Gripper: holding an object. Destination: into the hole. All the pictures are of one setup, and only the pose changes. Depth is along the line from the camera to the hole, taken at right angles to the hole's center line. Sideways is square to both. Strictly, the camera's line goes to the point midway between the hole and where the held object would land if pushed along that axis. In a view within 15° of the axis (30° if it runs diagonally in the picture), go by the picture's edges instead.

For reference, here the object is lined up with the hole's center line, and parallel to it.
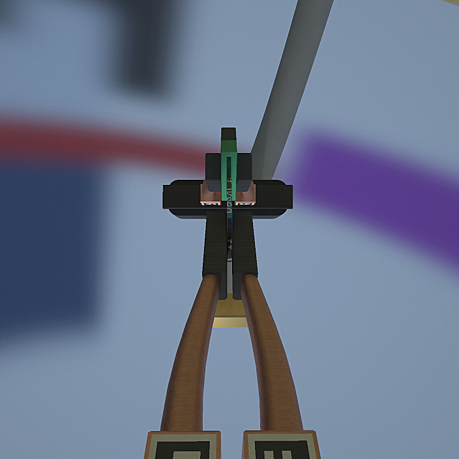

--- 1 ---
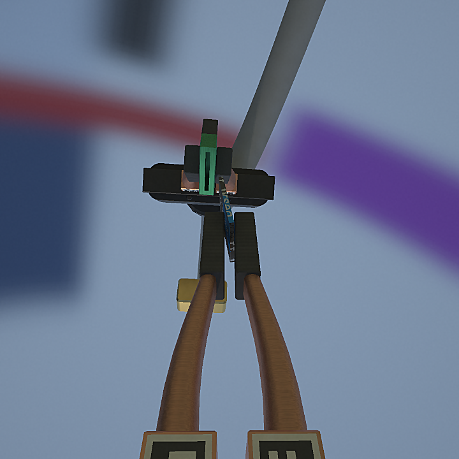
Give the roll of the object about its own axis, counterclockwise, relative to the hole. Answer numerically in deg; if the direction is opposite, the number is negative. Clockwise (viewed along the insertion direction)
6
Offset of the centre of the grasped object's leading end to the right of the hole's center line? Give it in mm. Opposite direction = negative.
8.0
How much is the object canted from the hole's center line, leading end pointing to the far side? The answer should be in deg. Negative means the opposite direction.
0
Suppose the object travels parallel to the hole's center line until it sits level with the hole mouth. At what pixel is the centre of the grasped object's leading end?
(222, 172)
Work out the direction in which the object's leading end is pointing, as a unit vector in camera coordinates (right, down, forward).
[-0.15, -0.68, 0.72]

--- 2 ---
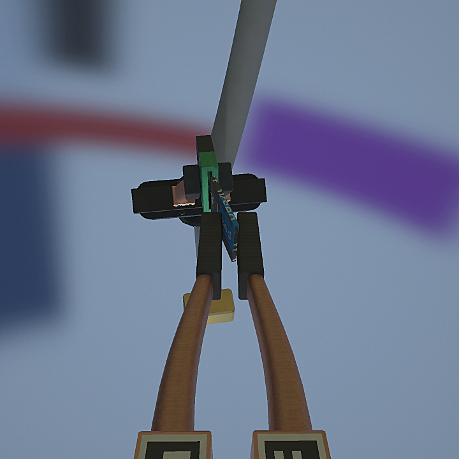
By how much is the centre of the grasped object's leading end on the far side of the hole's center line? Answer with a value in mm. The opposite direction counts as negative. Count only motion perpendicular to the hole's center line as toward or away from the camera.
-6.4
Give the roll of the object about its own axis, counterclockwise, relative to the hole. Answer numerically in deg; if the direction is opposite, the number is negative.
0
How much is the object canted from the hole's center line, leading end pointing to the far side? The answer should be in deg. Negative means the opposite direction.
-7
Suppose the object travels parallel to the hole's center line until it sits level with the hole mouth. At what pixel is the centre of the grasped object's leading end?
(209, 181)
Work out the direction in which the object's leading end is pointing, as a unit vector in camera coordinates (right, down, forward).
[-0.33, -0.71, 0.62]

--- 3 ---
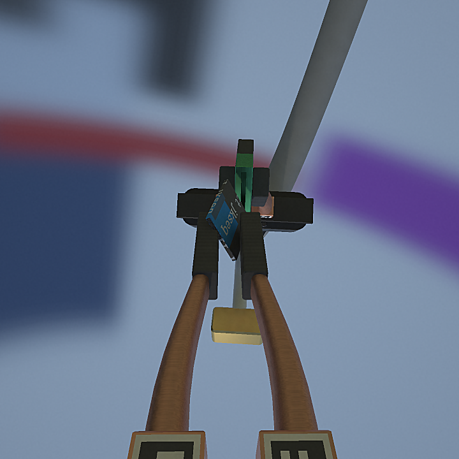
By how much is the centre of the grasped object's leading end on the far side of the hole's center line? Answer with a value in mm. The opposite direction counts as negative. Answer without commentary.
0.3
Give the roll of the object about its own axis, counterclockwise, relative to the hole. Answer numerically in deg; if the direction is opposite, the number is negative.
28
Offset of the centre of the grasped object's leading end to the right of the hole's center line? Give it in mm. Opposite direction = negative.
-2.4
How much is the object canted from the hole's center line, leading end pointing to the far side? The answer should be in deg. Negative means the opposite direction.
0
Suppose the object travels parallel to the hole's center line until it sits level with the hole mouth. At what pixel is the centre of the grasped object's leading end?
(238, 193)
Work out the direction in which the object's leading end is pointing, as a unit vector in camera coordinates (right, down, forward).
[0.23, -0.59, 0.77]

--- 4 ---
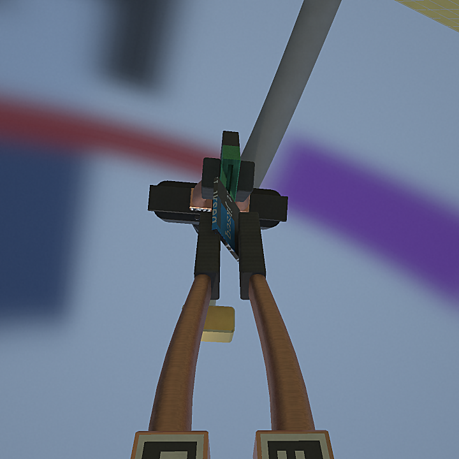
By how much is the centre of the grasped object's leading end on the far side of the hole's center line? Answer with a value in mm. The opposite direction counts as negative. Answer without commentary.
2.6
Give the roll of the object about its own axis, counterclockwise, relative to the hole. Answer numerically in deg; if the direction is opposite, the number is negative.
32
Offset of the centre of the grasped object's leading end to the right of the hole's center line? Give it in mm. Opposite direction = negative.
-0.3
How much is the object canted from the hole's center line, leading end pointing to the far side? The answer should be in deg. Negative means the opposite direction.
-10
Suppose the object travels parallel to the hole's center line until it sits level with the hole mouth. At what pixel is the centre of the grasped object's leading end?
(227, 191)
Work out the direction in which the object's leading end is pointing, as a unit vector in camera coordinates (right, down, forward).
[0.00, -0.74, 0.67]

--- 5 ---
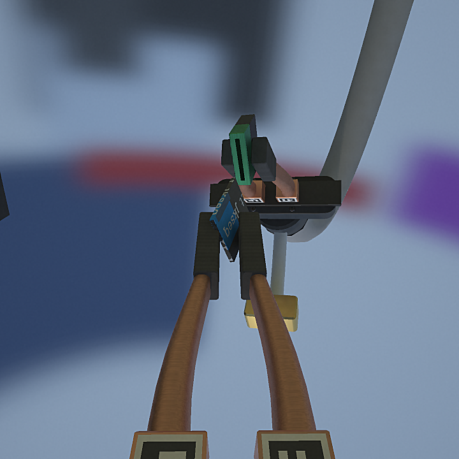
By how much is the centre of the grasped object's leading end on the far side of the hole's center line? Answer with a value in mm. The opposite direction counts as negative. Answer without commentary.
4.0
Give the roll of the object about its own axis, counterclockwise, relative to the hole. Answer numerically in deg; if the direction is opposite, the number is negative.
11
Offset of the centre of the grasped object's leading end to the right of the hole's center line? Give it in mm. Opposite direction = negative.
8.9
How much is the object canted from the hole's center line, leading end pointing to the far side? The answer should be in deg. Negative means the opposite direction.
-7
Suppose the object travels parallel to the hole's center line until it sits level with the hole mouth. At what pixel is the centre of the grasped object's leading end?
(252, 173)
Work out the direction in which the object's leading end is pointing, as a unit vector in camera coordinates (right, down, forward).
[0.28, -0.64, 0.72]

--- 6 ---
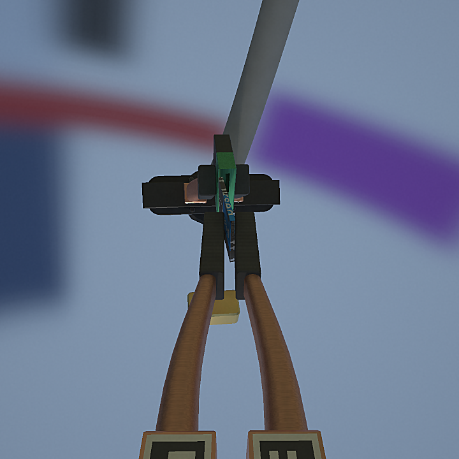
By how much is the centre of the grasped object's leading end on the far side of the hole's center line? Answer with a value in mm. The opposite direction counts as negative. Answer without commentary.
-0.9
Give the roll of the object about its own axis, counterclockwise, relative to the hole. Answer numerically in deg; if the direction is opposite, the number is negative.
2
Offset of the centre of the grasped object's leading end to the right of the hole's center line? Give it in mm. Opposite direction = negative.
-2.9
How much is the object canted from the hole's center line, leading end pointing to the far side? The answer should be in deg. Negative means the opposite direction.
2
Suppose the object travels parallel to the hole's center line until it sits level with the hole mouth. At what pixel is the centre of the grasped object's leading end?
(220, 193)
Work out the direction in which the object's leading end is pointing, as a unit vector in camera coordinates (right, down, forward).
[-0.17, -0.65, 0.74]

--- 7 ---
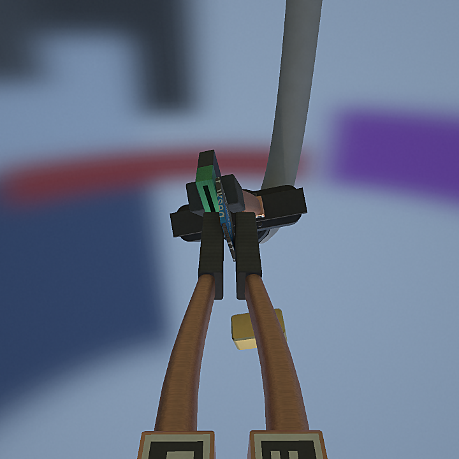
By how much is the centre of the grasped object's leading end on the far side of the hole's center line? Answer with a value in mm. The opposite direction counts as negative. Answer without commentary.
-6.5
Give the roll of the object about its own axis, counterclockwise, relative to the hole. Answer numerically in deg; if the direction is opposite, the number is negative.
0
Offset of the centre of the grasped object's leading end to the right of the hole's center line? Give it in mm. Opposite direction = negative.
5.8
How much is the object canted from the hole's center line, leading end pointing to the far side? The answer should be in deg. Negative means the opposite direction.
-4
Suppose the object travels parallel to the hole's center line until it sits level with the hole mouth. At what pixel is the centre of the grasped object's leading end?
(223, 195)
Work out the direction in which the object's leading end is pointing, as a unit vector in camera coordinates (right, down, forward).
[-0.10, -0.67, 0.73]
